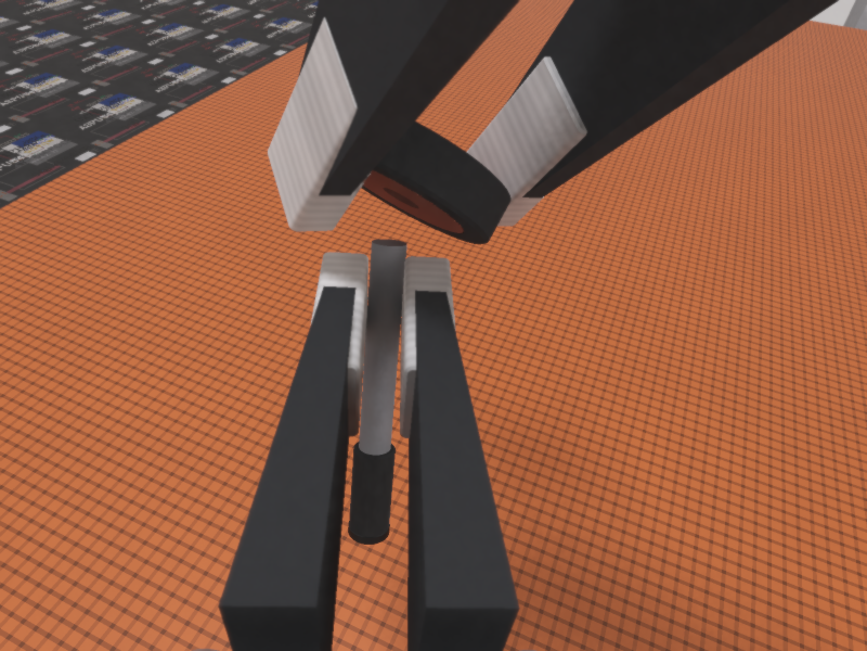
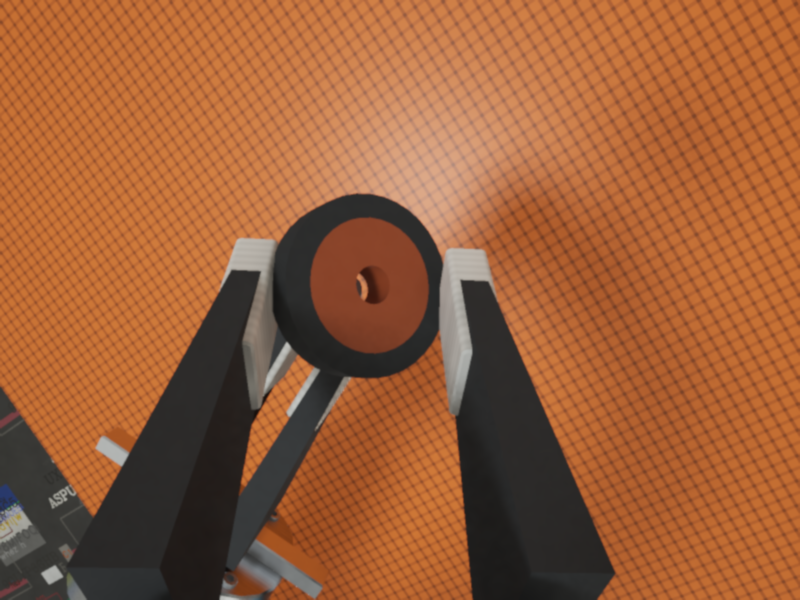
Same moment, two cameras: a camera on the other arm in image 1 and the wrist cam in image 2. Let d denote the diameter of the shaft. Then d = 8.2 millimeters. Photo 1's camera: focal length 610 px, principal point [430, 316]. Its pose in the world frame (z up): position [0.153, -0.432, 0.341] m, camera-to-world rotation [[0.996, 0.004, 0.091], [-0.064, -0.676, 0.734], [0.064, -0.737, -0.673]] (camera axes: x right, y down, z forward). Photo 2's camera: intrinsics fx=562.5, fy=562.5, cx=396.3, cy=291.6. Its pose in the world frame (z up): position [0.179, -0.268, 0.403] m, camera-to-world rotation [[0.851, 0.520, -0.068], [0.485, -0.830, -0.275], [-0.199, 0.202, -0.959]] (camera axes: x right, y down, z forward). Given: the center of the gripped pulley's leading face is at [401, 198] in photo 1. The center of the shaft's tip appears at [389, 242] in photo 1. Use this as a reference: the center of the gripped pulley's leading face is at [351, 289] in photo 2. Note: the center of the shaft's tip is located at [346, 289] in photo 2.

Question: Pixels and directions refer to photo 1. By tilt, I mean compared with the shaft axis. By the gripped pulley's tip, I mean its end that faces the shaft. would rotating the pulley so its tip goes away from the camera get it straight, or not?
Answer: yes
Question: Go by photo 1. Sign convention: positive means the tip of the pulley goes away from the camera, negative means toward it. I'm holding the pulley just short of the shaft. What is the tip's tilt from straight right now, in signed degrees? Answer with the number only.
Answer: -16
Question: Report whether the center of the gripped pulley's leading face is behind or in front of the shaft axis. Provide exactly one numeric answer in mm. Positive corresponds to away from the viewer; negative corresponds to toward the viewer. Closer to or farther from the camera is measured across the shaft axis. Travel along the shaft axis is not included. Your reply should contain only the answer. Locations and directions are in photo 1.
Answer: 0
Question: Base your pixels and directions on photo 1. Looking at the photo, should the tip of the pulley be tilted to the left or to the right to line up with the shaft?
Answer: To the right.
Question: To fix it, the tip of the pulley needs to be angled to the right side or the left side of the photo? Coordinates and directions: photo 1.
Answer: It needs to be angled to the right side.
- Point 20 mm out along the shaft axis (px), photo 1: [395, 153]
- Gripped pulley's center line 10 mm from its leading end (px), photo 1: [422, 159]
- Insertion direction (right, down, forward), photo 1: [-0.09, 0.95, 0.31]
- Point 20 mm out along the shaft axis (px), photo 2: [345, 278]
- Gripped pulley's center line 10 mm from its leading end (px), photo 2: [371, 285]
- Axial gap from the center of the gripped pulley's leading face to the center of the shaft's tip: 10 mm
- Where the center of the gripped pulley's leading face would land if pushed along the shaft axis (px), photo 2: [352, 294]
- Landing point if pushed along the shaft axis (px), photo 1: [397, 243]
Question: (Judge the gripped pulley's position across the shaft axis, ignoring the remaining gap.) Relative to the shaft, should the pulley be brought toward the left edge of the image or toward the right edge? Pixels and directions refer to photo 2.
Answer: It should be brought toward the left edge.
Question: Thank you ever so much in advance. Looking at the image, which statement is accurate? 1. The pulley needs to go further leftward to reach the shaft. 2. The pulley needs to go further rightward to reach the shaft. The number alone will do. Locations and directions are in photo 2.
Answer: 1
